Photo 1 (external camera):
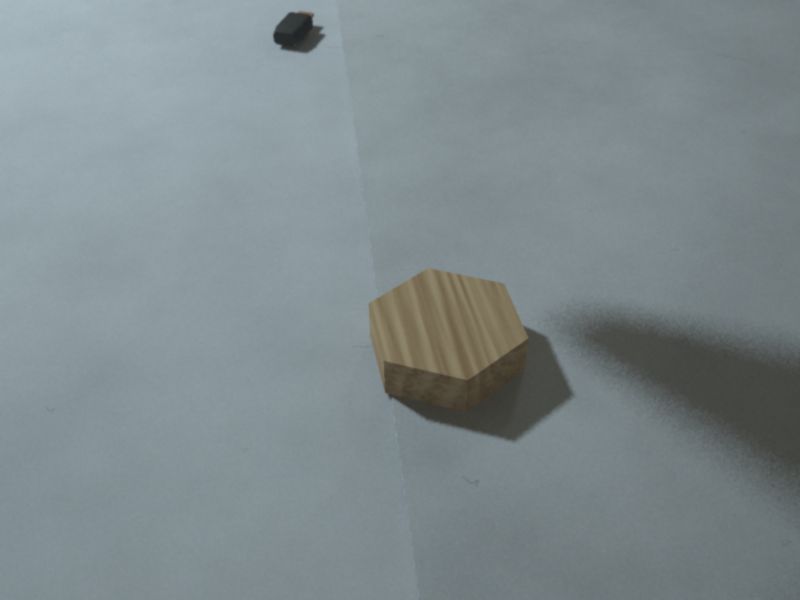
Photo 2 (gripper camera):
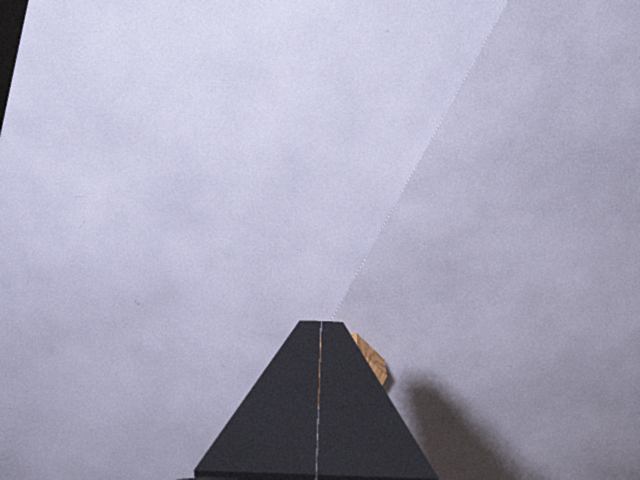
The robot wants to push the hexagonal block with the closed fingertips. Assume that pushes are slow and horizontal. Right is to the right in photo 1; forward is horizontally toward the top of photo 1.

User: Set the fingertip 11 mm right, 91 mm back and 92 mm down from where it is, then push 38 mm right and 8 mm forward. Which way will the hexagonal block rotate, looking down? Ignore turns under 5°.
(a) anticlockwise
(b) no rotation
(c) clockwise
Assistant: b
